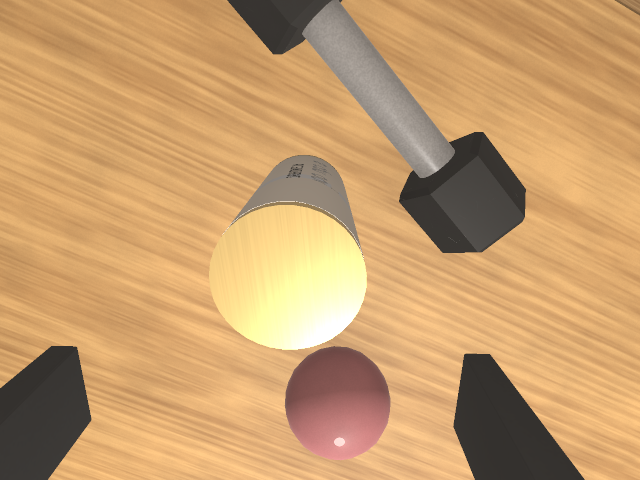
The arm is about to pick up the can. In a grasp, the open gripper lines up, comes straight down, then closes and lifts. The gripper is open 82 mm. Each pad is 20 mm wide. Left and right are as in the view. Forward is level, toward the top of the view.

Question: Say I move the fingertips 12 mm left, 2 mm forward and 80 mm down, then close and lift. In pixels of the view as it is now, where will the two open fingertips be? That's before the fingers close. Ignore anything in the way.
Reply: [163, 251] and [365, 255]

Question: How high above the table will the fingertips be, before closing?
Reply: 105 mm

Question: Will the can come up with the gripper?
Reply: Yes.

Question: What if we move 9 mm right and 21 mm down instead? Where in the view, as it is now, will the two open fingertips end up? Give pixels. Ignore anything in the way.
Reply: [160, 334] and [467, 340]
